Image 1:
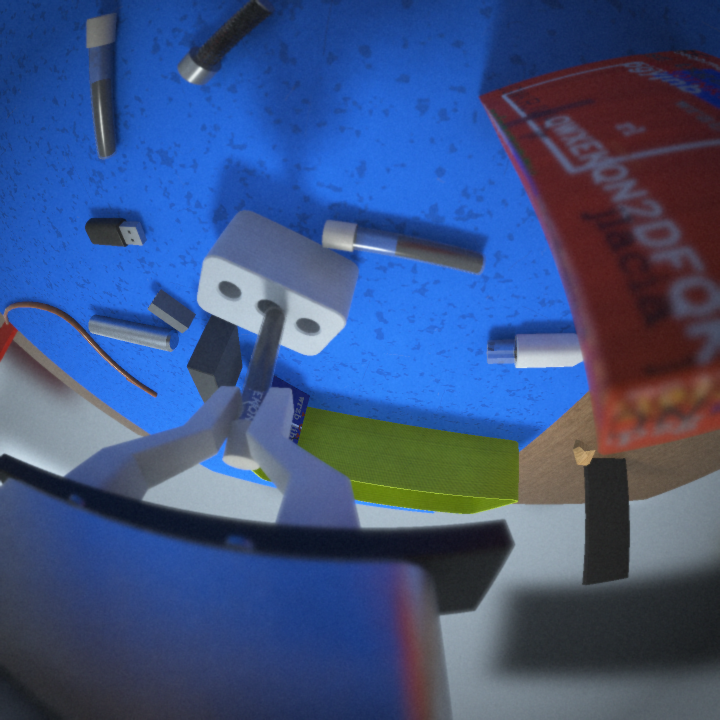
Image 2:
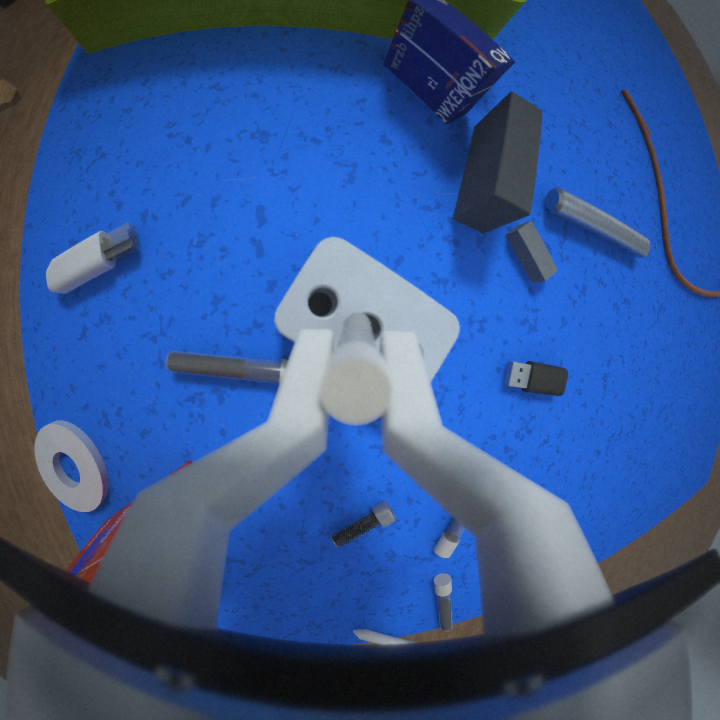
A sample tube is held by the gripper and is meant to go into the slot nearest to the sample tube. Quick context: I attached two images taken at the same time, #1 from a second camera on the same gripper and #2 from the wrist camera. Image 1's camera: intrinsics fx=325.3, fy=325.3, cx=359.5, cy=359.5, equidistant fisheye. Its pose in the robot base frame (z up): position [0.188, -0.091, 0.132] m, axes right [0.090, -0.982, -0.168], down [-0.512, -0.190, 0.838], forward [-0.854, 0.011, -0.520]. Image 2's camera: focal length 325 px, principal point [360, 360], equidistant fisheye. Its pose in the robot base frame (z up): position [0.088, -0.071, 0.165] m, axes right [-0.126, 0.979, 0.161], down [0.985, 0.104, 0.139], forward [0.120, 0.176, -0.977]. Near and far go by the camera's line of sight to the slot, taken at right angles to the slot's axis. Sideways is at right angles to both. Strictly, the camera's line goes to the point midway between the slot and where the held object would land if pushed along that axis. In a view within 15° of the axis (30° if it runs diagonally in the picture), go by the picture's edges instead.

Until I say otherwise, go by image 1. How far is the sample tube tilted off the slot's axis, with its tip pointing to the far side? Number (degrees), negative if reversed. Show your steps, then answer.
If it were straight, the sample tube would be seen about 55° from end-on
It's seen about 44° from end-on
Its tail end leans 55 - 44 = 11° to the near side, so its tip points to the far side
Final answer: +11
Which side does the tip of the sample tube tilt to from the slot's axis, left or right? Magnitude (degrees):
Left, 4°
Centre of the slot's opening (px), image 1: [268, 309]
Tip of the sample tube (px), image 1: [276, 314]
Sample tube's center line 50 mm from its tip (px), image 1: [247, 431]
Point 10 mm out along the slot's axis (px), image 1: [259, 329]
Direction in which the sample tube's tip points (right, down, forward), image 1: [0.01, -0.77, 0.64]
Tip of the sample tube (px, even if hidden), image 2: [357, 325]
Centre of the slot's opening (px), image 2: [366, 329]
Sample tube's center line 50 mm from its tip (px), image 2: [356, 371]
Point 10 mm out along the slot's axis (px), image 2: [372, 330]
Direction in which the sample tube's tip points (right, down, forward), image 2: [0.00, -0.27, 0.96]
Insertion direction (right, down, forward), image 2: [-0.16, -0.14, 0.98]
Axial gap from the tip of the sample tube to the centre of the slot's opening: 1.0 mm
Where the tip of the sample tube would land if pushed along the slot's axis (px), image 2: [357, 325]
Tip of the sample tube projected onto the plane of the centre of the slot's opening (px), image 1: [276, 312]
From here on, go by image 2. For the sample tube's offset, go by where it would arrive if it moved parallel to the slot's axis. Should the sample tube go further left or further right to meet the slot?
right
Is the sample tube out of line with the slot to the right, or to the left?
left
